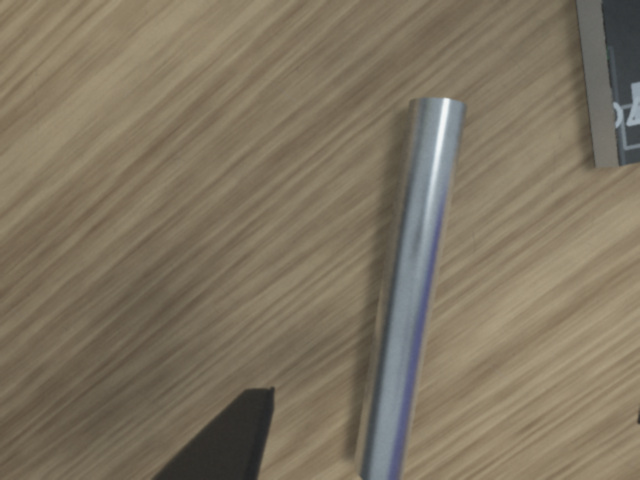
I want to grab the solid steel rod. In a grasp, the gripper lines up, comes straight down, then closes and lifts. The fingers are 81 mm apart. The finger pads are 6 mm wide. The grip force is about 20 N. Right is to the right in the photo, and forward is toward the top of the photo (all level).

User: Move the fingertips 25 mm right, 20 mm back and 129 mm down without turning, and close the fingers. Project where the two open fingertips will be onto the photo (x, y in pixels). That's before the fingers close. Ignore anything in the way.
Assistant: (353, 310) and (505, 315)

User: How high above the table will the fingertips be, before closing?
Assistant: 12 mm

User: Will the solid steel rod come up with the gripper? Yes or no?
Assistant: Yes

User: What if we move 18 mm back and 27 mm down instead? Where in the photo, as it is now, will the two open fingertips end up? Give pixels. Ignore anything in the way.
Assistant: (287, 407) and (563, 417)

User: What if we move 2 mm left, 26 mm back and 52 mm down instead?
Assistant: (289, 392) and (518, 400)
